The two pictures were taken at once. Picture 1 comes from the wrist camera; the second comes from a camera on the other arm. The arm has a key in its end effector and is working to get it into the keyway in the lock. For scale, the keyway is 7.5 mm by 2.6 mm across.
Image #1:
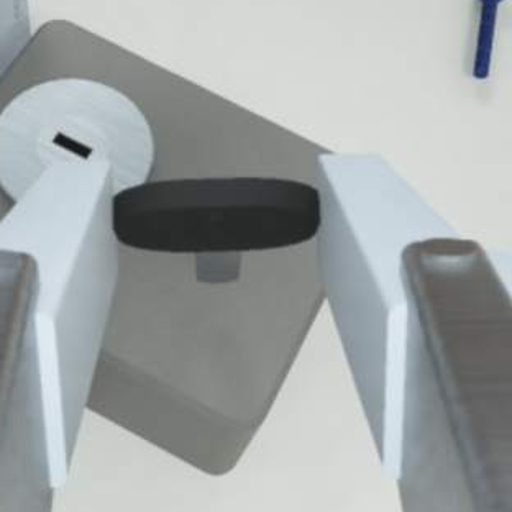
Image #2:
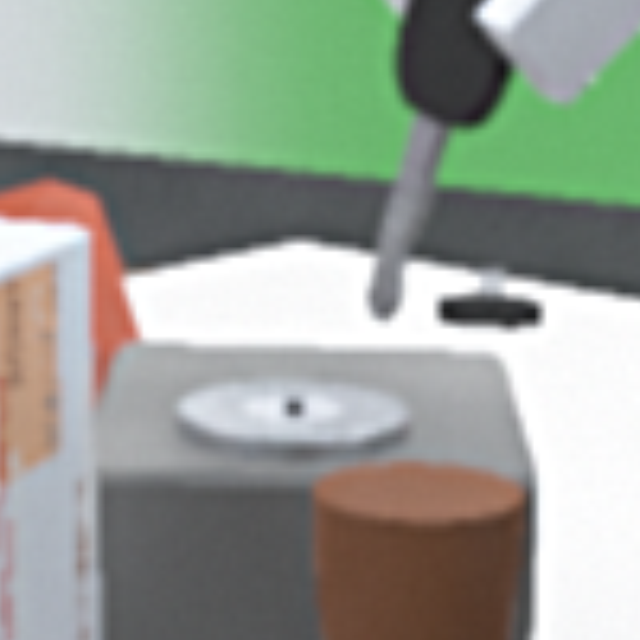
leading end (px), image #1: (216, 276)
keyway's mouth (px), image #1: (72, 145)
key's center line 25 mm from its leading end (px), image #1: (216, 247)
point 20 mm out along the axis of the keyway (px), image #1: (70, 84)
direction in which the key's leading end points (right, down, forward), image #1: [0.01, 0.23, 0.97]
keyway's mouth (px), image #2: (293, 408)
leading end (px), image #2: (378, 321)
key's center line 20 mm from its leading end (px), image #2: (415, 188)
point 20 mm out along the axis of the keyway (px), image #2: (294, 257)
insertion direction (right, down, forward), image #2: [-0.05, 0.93, 0.38]
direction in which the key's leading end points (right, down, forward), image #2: [-0.30, 0.89, 0.34]
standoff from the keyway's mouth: 4.1 mm
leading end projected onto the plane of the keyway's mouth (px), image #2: (377, 349)
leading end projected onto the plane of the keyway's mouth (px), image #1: (214, 285)

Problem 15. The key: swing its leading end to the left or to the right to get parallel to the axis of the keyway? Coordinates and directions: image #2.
right

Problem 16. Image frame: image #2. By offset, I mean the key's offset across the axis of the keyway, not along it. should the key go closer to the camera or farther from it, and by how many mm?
closer to the camera, 35.9 mm

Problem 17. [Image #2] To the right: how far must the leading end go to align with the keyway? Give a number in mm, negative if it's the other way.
-11.6

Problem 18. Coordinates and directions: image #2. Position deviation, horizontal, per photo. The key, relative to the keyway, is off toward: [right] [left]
Right

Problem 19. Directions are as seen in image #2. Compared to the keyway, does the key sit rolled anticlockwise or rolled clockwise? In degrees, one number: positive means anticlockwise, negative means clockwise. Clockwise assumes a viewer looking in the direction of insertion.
29

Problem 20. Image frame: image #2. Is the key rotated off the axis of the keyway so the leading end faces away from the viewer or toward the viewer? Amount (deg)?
0 deg
